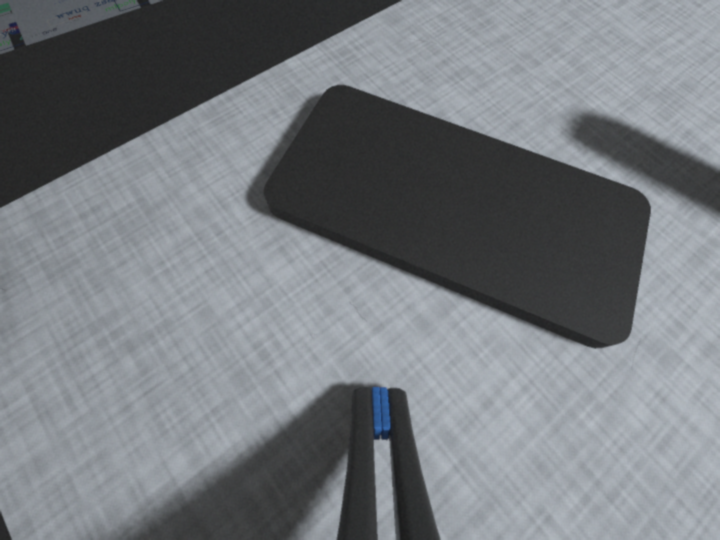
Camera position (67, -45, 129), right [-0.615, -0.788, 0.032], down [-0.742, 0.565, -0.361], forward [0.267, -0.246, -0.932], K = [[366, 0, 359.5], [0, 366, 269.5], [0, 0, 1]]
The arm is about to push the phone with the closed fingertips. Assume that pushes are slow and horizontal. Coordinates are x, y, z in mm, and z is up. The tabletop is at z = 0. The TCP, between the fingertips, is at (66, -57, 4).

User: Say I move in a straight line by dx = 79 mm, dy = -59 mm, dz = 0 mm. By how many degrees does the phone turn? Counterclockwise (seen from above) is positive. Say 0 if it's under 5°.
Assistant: -33

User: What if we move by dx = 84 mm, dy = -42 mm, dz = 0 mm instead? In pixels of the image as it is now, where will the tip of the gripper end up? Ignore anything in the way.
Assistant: (329, 157)

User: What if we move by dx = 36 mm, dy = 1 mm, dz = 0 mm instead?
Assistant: (310, 308)

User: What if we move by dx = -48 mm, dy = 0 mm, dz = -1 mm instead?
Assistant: (482, 529)
